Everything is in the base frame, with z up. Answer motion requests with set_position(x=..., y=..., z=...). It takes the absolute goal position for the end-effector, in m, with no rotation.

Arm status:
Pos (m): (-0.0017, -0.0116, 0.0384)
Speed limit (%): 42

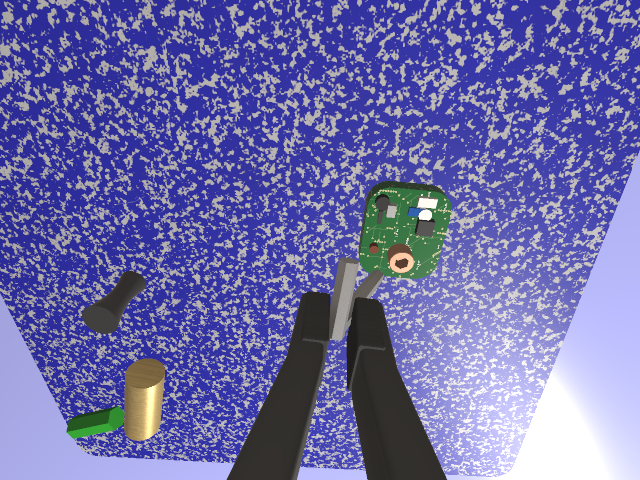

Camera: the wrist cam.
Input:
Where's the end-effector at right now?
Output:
(-0.0017, -0.0116, 0.0384)
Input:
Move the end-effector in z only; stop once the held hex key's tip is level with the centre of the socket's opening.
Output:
set_position(x=-0.0017, y=-0.0116, z=0.0332)
